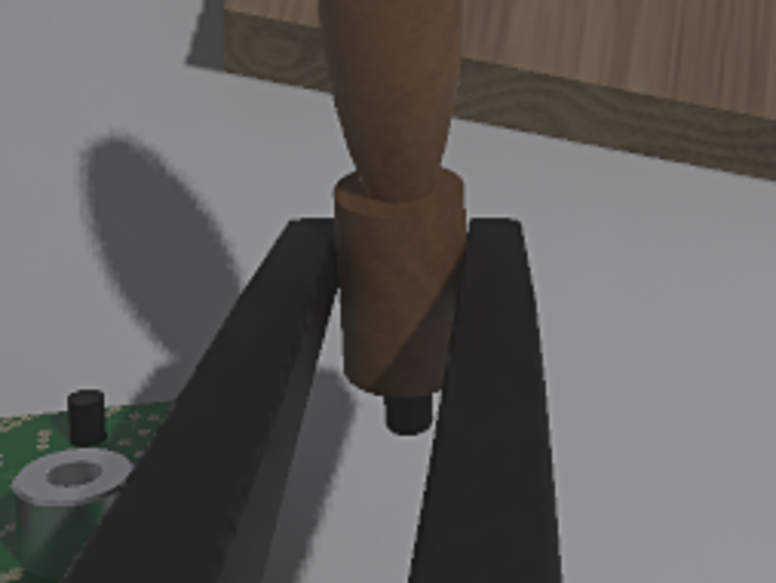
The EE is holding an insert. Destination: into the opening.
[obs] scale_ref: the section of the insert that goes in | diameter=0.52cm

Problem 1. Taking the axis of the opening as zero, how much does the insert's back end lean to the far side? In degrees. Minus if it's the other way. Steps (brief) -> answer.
Tip at (409, 423)
30 mm back along its center line: (398, 168)
If it were straight, that would be at (404, 156)
The difference has a component of 10.6 px to the near side
At about 3.11 px/mm, that's 10.6 / 3.11 = 3.4 mm
Its back end leans asin(3.4 / 30) = 7° that way, so its tip points to the far side
Answer: -7
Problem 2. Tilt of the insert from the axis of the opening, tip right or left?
Right
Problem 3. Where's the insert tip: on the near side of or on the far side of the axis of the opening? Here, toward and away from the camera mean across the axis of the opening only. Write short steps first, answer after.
Tip at (409, 423), opening at (73, 473)
Gap along the axis ≈ 0.8 mm
Pushed straight in, it lands at (409, 430)
Its miss has a component of 13.4 px to the far side
Scale that way ≈ 4.4 px/mm
Offset = 13.4 / 4.4 = 3.0 mm
Answer: Far side
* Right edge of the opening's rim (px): (101, 471)
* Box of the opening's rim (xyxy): [46, 461, 101, 486]
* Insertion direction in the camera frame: [-0.01, 0.97, 0.24]
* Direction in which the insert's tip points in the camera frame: [0.00, 0.94, 0.35]
